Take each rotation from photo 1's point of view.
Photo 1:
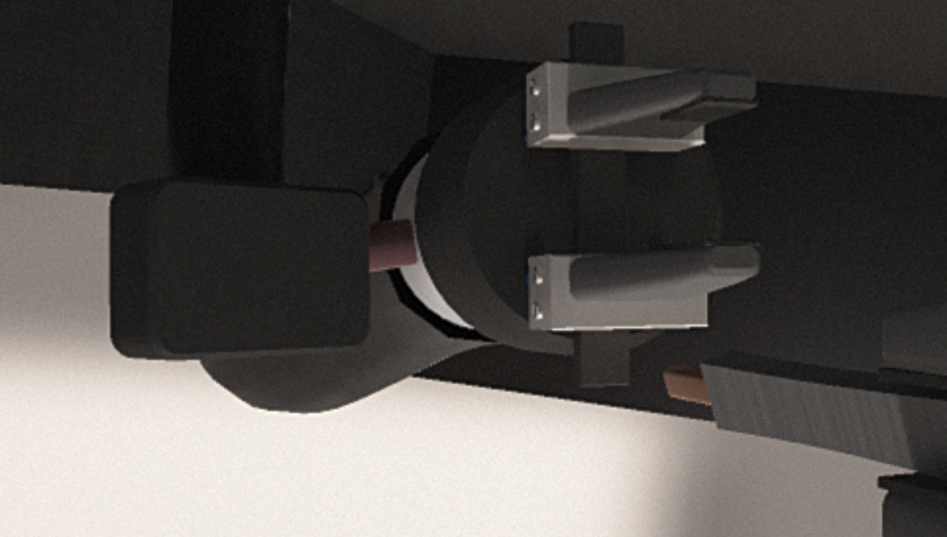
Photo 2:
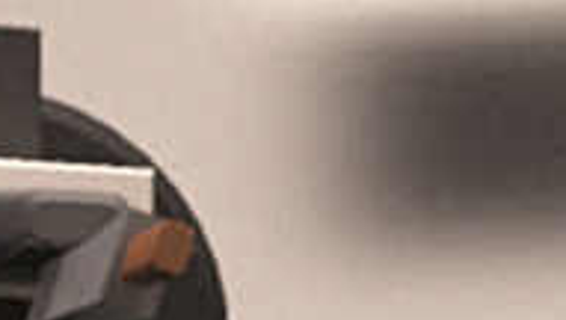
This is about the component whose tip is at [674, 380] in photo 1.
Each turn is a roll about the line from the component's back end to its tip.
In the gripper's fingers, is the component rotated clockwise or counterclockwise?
counterclockwise

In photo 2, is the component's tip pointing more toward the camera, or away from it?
toward
